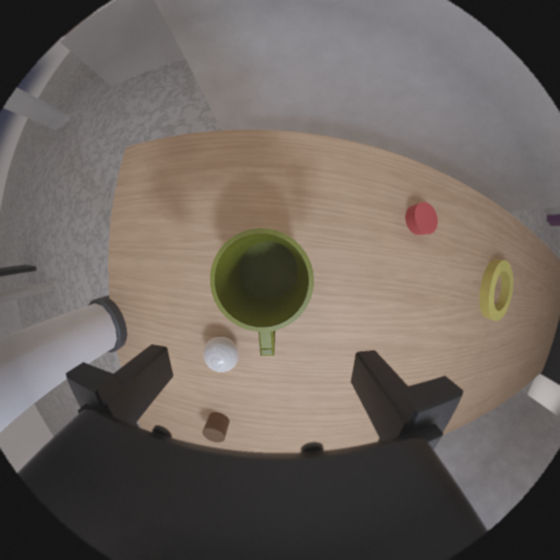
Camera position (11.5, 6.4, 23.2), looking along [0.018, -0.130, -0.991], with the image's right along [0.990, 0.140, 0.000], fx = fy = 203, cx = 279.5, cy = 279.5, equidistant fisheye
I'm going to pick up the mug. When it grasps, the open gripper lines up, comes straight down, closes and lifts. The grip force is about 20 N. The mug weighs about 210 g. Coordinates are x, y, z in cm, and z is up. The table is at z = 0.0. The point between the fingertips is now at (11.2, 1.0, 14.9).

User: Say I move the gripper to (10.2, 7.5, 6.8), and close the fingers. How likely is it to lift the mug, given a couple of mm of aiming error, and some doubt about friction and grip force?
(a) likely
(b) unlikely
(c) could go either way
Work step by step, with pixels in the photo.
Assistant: Open fingertips: (212, 239) and (322, 239)
Their height above the table: 6.8 cm
Way in: clear.
The fingers overlap it by 2.7 cm from their tips.
They meet a corner or a slope.
That's too steep for friction to hold.
Answer: b

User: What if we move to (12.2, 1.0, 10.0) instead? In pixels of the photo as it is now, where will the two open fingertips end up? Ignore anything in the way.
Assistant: (215, 331) and (342, 332)

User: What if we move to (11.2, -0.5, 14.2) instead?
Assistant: (179, 375) and (340, 381)

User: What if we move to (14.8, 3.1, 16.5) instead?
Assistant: (233, 356) and (438, 343)

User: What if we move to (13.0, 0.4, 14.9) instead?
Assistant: (203, 378) and (378, 375)

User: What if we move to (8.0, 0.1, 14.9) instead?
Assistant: (128, 357) and (284, 376)

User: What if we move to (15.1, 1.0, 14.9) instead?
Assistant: (245, 377) and (412, 365)

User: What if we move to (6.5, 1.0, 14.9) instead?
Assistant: (110, 339) and (255, 358)

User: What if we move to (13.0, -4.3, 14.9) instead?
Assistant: (207, 432) and (352, 433)
